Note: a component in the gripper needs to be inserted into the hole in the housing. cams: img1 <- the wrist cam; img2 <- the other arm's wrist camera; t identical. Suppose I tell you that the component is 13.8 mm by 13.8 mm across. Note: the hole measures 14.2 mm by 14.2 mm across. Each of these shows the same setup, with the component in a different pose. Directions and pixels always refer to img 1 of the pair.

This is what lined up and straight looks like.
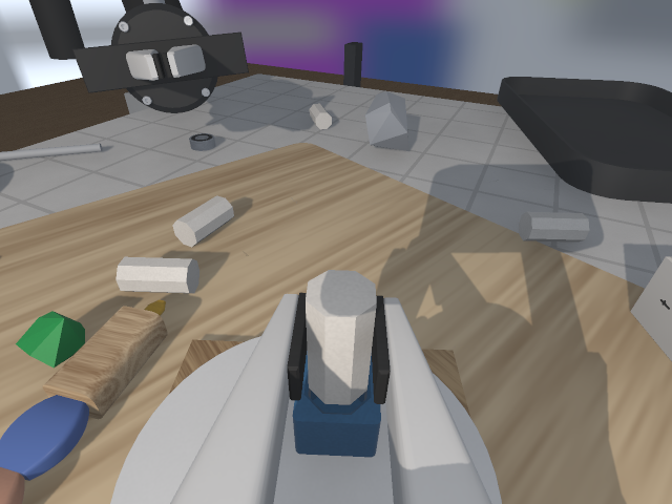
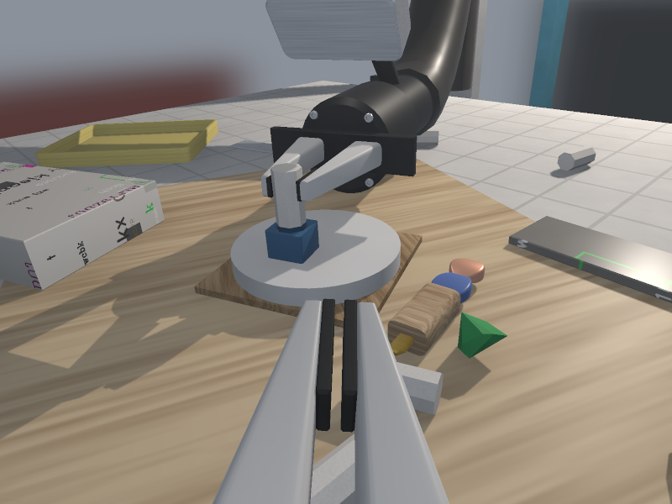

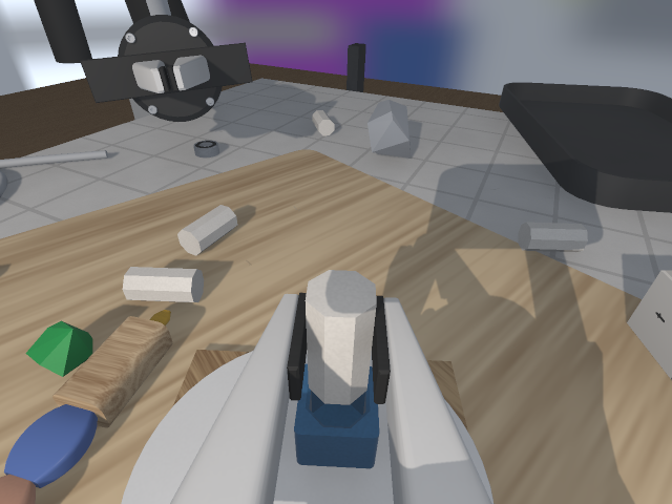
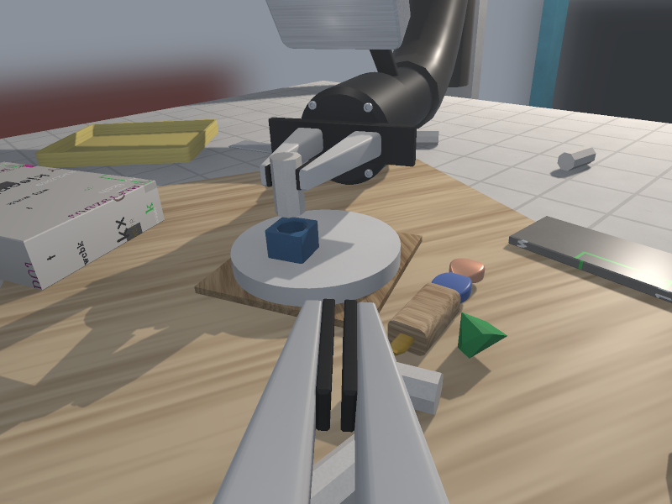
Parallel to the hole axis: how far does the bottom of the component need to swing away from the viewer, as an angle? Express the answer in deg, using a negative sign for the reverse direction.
0

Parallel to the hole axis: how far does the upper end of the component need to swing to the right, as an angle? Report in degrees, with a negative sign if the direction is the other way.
0

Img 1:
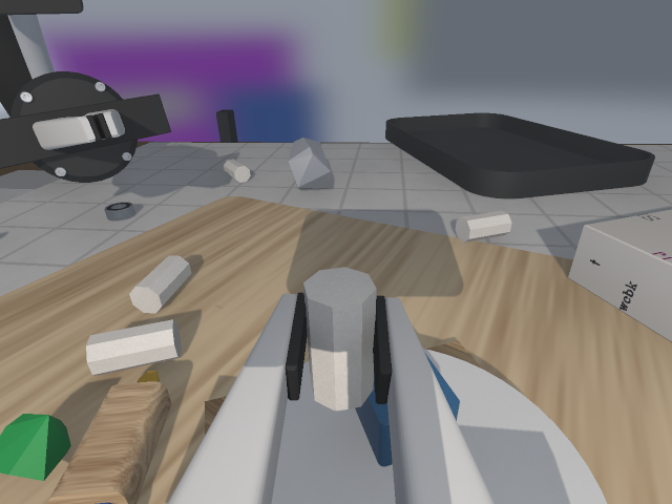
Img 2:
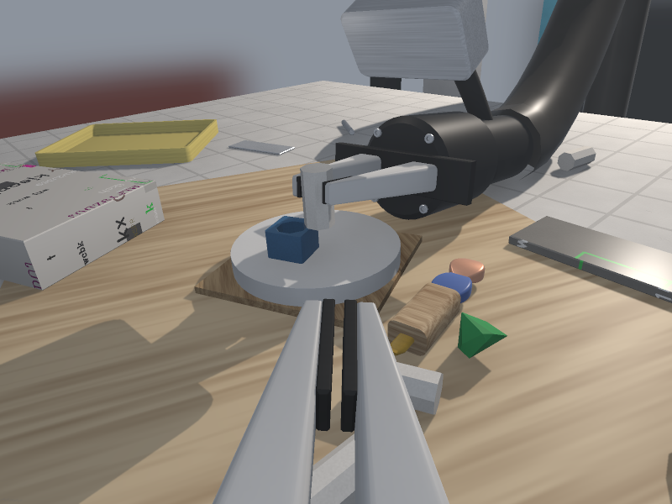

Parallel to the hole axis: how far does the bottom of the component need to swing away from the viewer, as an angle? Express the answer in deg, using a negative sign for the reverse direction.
0

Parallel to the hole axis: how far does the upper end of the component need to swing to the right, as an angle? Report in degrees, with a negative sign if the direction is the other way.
0

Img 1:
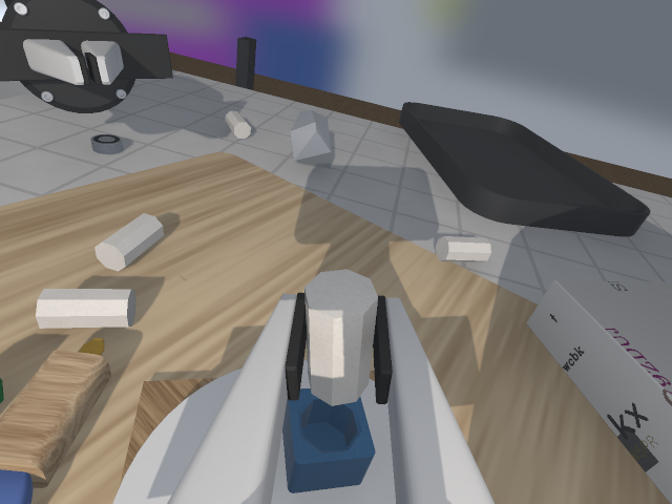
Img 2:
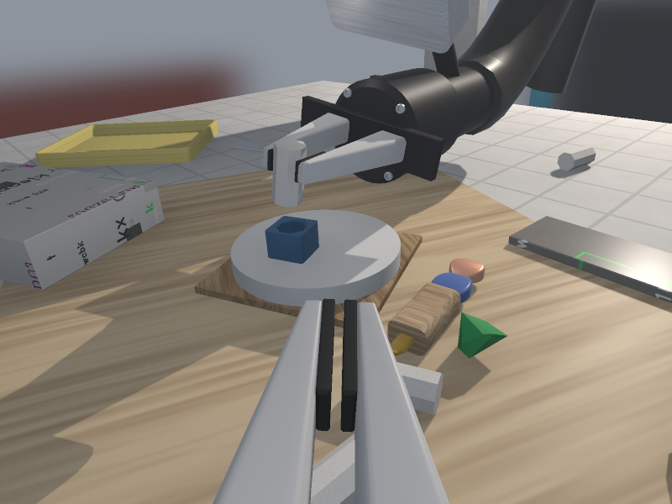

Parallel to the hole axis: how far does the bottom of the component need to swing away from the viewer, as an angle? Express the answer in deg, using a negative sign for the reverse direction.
-4

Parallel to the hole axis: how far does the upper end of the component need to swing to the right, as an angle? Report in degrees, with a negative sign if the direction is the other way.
9
